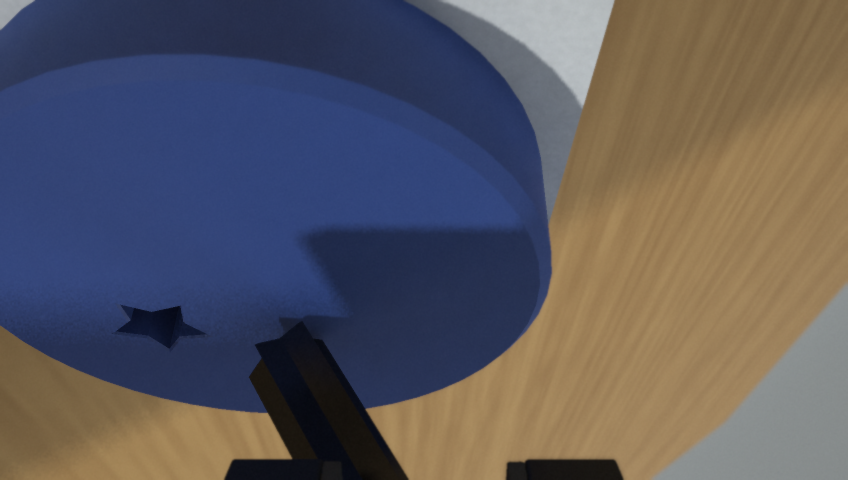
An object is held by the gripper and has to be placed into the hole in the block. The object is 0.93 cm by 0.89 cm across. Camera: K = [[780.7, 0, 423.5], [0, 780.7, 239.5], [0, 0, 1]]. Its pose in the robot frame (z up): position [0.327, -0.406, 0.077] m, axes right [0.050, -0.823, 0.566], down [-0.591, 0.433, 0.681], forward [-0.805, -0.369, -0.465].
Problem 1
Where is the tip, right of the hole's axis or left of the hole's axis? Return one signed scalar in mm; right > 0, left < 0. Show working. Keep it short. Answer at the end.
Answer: Tip at [282, 348], hole at [158, 327]
Gap along the axis ≈ 2.2 mm
Pushed straight in, it lands at [284, 331]
Its miss has a component of 125.1 px right
Scale that way ≈ 8.91 px/mm
Offset = 125.1 / 8.91 = 14.0 mm
Final answer: 14.0
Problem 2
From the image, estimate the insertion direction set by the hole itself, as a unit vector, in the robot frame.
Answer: [0.00, -0.57, -0.82]
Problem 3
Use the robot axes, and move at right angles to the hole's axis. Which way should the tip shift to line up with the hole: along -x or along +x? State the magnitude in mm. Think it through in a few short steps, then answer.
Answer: Move right ≈ -14.0 mm, along [-0.24, -0.80, 0.55]
Move farther from the camera ≈ 3.2 mm, along [-0.97, 0.20, -0.14]
x: -14.0 × -0.24 + 3.2 × -0.97 = 0.3 mm
Final answer: 0.3 mm +x
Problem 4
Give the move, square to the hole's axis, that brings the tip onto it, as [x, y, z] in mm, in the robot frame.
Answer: [0.2, 11.8, -8.2]
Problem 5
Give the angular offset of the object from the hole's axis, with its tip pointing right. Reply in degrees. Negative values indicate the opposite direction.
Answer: -30
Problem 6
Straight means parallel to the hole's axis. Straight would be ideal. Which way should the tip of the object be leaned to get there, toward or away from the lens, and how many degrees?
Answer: Toward the lens, 13°
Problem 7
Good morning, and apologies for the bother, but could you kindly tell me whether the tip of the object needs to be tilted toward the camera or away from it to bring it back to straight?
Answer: Toward
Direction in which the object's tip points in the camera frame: [-0.52, -0.66, 0.54]
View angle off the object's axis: 58°
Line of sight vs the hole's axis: 62°
